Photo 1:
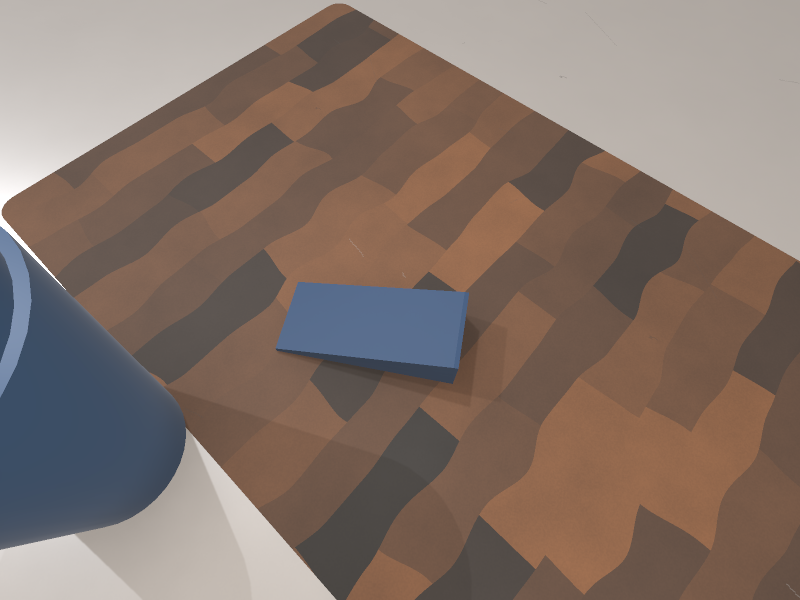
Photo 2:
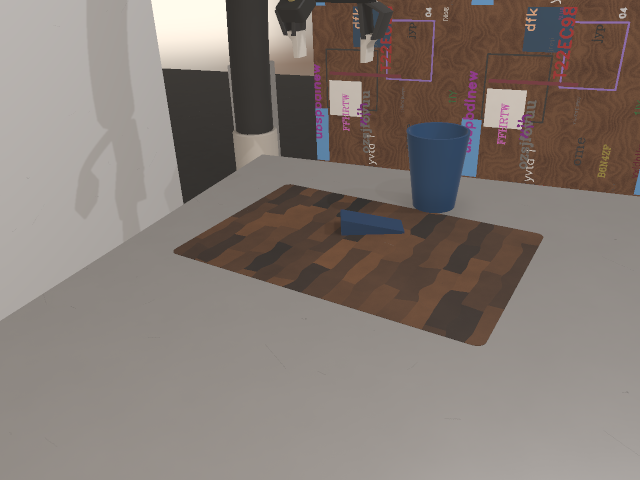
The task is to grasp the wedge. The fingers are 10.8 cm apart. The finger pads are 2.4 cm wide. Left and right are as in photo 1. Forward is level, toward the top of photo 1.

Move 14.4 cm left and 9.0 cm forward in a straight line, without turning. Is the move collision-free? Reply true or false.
true
